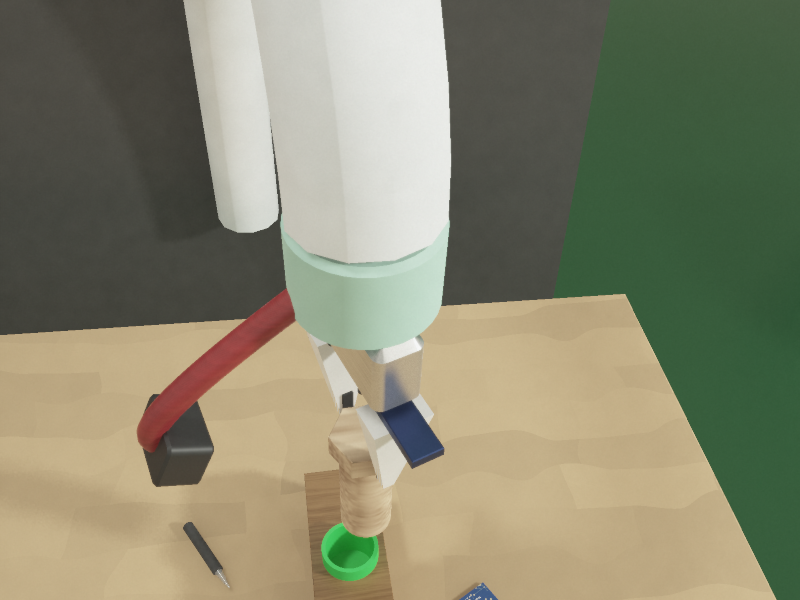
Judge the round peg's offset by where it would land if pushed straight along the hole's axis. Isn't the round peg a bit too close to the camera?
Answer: No
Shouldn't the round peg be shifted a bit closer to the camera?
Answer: Yes
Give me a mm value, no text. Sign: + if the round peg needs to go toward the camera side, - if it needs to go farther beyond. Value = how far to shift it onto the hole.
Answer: 4.3
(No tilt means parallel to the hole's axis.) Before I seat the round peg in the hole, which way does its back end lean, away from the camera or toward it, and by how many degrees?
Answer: Toward the camera, by 4 degrees.
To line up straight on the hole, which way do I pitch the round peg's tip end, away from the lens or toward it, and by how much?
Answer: Toward the lens, 4°
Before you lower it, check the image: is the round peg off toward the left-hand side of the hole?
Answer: No
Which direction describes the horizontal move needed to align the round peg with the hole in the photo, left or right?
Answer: Left
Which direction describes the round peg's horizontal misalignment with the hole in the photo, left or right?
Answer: Right
